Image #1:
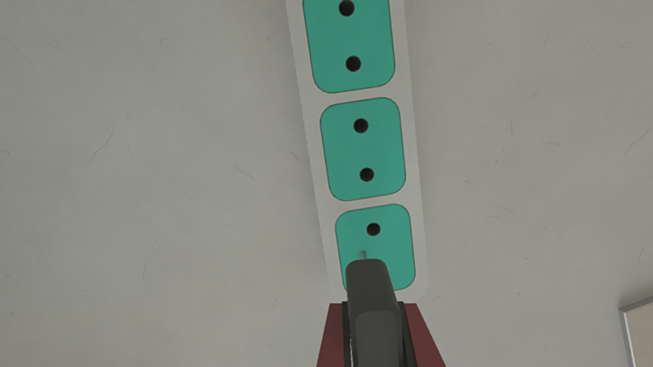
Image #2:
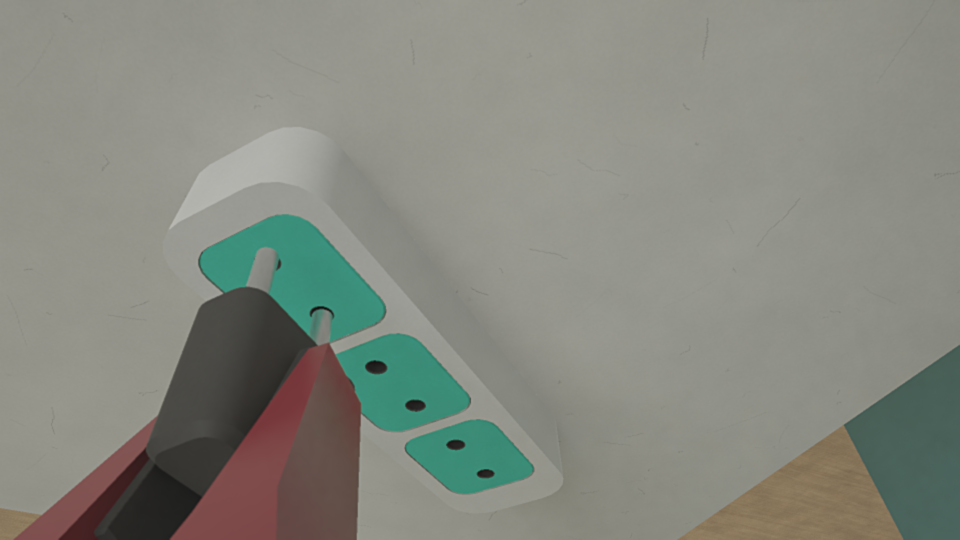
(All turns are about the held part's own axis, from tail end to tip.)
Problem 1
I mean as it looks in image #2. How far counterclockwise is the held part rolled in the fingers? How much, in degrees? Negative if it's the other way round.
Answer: +5
